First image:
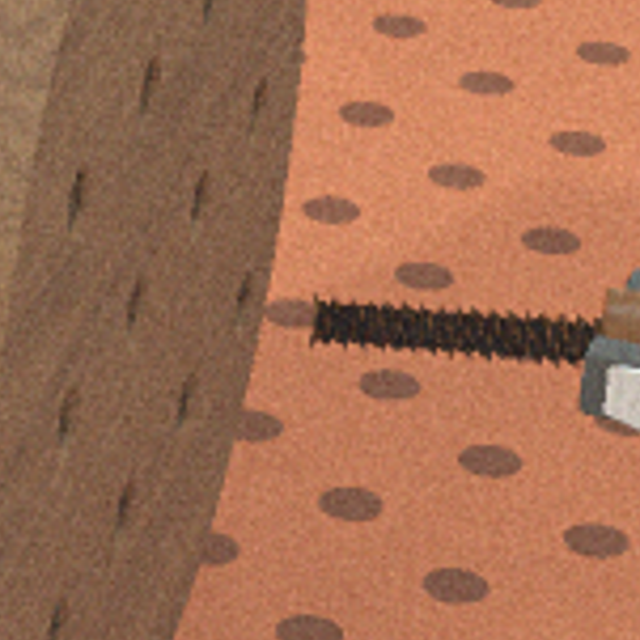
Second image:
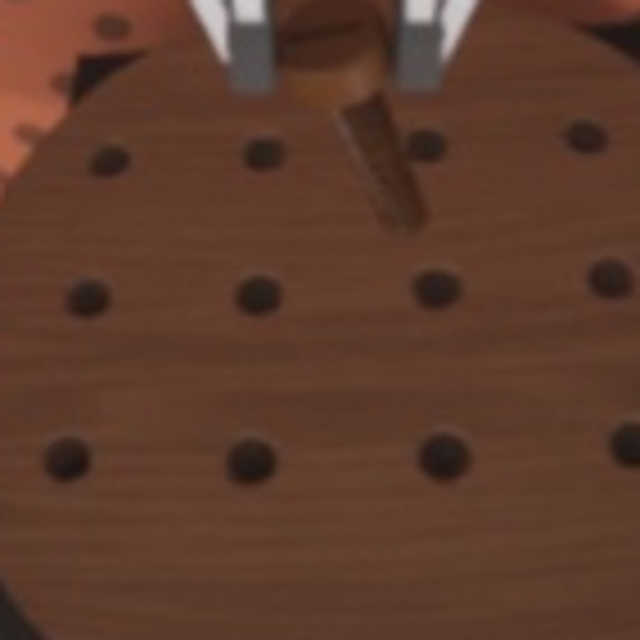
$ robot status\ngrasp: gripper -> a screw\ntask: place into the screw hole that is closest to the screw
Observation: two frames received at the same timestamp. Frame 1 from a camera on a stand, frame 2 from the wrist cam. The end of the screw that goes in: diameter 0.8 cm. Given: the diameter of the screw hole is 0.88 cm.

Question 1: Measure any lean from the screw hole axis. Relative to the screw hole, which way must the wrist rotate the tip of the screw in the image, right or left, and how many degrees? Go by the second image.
Left, 12 degrees
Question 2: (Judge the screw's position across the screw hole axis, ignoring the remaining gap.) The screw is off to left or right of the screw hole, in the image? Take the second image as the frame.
Left
